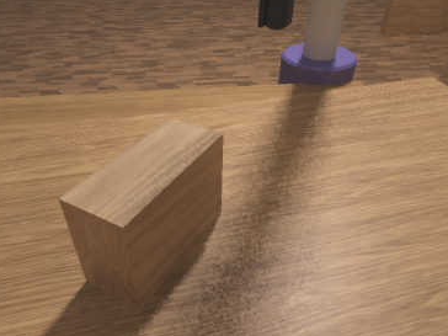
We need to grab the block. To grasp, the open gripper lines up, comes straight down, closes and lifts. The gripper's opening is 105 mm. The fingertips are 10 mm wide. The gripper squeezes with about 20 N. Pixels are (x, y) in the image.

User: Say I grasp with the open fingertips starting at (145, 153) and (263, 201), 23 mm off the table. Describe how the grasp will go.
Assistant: It slips out as the fingers close.
